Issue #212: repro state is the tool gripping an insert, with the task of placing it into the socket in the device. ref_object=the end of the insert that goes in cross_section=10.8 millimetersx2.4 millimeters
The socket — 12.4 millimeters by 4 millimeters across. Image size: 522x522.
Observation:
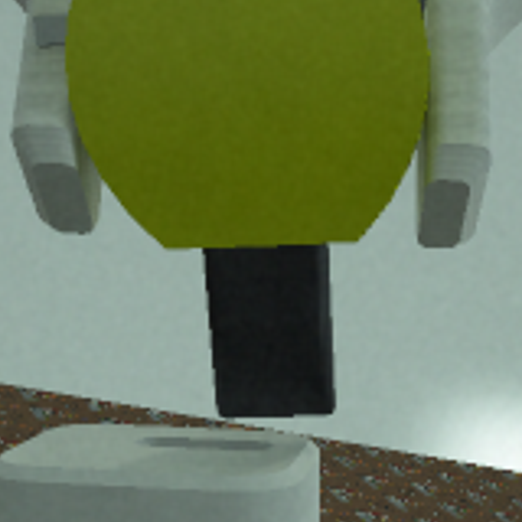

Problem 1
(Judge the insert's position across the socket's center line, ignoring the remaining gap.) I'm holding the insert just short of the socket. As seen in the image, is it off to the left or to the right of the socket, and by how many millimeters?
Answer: To the right, 6.5 mm
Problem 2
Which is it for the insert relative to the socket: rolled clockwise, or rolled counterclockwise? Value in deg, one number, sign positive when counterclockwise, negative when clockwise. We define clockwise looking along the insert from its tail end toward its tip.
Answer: 4
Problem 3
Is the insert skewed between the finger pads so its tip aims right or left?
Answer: Right
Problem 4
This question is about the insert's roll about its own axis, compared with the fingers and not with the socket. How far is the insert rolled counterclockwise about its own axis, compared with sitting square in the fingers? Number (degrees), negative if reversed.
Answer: -5
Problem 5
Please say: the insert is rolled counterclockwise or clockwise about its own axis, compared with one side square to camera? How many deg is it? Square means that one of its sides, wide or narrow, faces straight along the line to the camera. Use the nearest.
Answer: 8 deg clockwise
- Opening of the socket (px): (203, 443)
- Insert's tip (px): (276, 414)
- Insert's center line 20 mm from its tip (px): (260, 175)
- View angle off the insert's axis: 79 deg
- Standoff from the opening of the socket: 2.0 mm
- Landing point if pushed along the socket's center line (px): (276, 437)
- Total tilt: 3 deg
